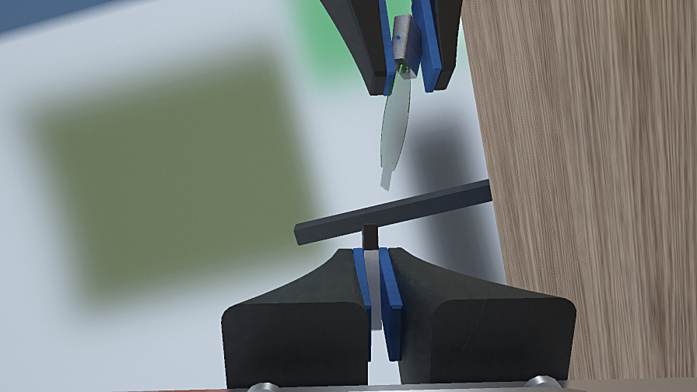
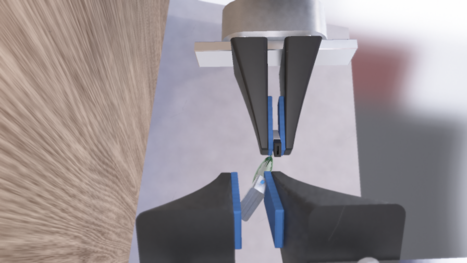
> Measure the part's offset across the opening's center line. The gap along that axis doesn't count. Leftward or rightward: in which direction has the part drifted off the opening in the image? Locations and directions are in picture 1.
Rightward

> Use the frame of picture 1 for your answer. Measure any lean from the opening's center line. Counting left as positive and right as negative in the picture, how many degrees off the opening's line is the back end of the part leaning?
-11°
